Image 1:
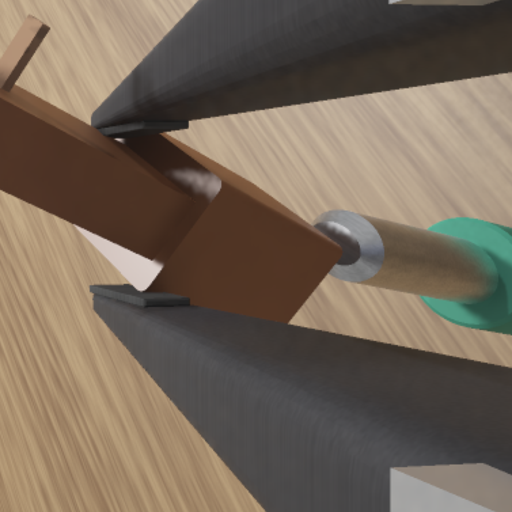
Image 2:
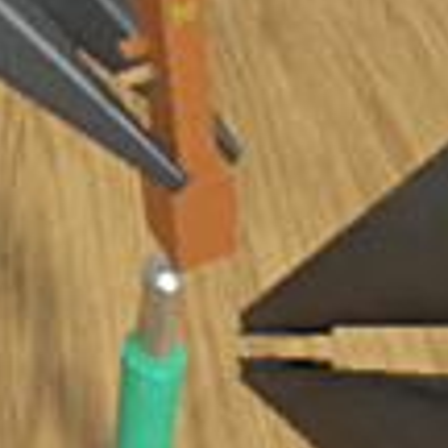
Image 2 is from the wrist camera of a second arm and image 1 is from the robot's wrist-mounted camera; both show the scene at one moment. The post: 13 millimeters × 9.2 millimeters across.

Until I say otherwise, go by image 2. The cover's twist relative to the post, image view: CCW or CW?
CW
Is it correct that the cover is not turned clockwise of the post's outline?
No
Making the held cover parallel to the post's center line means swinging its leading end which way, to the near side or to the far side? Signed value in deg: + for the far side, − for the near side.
-7
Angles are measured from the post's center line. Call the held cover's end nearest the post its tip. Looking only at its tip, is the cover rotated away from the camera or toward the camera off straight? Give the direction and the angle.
Away from the camera, 7°
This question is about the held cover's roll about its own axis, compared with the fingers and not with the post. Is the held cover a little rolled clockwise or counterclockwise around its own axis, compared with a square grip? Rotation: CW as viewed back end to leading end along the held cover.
clockwise
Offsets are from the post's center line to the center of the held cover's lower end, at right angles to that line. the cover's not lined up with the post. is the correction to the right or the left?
to the left
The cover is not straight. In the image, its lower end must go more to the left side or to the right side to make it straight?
left
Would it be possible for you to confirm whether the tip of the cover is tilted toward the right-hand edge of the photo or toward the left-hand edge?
It is tilted toward the right-hand edge.
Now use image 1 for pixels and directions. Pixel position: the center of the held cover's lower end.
[258, 261]
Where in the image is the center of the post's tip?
[334, 243]
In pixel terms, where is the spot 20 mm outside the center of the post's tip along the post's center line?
[231, 220]
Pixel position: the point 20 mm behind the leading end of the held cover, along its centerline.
[163, 213]
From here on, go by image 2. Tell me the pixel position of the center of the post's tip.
[163, 264]
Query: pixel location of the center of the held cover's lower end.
[191, 237]
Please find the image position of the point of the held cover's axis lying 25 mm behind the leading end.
[183, 159]
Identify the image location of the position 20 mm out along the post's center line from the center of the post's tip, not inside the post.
[170, 200]
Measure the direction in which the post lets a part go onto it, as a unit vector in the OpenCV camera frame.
[0.01, 0.71, 0.71]
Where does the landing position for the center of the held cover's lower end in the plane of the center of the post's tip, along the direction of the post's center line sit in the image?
[187, 265]
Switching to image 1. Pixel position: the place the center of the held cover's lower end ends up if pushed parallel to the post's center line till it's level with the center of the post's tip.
[302, 270]
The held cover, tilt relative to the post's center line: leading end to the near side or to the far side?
far side
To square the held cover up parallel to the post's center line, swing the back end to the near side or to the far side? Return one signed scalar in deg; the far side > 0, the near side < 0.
3
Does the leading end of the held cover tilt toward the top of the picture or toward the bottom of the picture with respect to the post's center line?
down
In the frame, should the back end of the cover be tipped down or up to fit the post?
down
